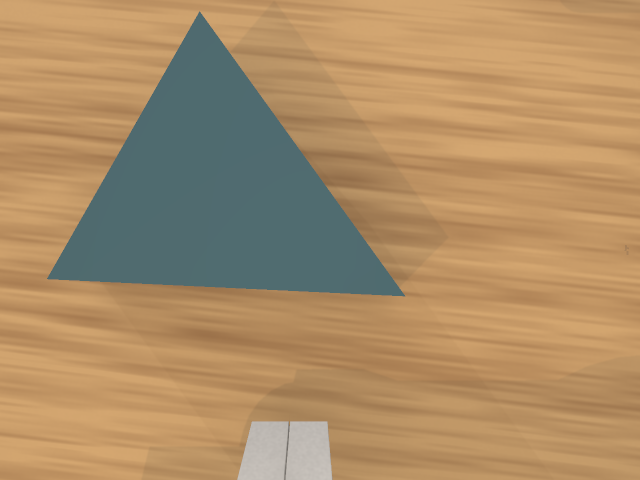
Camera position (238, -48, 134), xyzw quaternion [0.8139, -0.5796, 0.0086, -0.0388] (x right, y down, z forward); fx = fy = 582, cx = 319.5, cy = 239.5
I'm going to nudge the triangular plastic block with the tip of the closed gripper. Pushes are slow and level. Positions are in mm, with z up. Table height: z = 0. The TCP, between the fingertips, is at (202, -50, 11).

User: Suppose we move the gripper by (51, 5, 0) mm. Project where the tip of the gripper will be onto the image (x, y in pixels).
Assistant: (346, 209)

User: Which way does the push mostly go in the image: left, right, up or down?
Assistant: up

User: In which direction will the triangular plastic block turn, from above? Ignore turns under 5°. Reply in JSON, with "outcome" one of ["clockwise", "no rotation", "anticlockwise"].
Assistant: {"outcome": "anticlockwise"}

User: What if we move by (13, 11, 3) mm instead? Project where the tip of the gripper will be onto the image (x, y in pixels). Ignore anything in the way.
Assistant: (260, 373)

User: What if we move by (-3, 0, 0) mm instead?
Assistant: (286, 466)
